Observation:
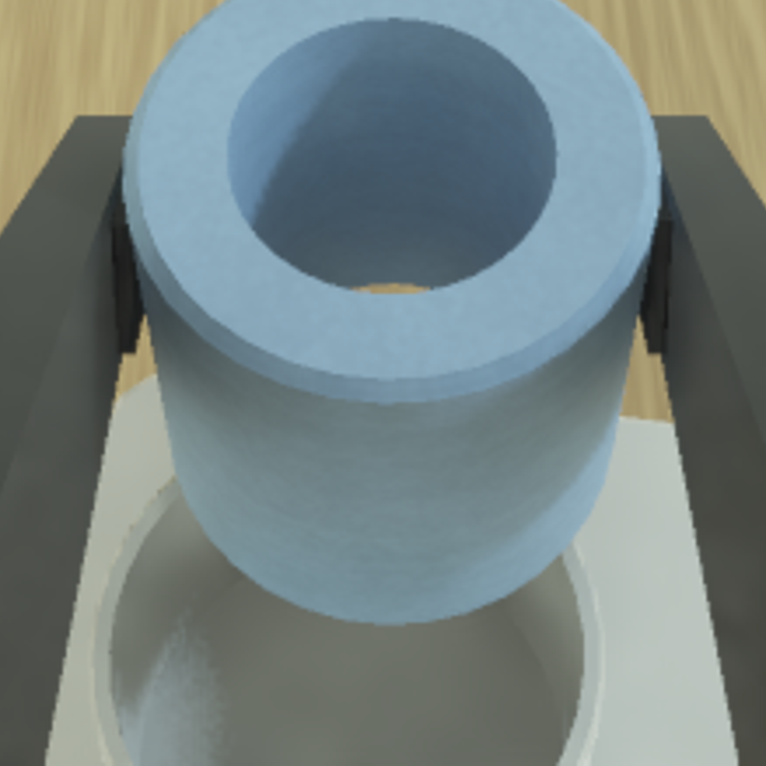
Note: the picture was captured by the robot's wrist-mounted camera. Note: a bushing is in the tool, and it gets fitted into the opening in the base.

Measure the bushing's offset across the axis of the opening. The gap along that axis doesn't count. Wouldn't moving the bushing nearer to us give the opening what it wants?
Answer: Yes
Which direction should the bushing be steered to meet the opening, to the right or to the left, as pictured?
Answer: It should be steered to the left.
